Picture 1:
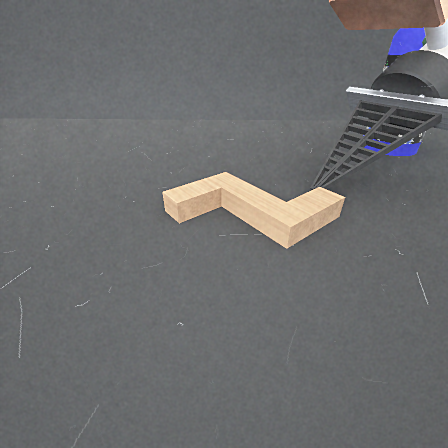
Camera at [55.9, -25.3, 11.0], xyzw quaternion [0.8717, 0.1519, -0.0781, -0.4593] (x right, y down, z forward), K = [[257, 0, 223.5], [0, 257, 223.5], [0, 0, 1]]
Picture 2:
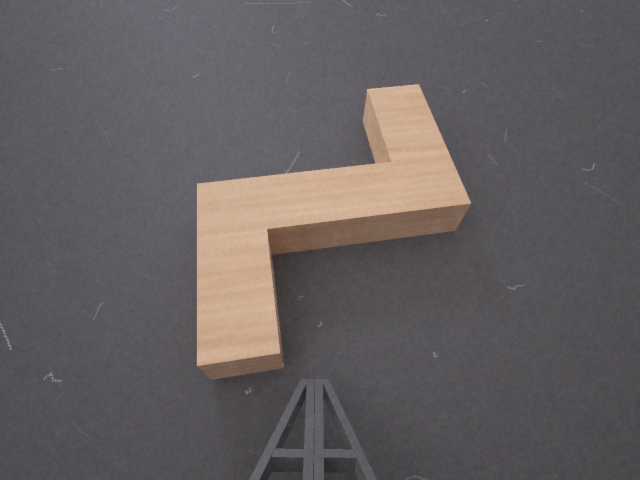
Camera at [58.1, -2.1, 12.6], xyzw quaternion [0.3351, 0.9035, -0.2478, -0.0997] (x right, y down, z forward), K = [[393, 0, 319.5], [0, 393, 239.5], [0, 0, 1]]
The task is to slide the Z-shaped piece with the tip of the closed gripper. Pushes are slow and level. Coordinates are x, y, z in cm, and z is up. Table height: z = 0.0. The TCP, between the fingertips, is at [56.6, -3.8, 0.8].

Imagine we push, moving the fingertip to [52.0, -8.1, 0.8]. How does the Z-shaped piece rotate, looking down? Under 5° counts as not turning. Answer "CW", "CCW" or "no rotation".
no rotation
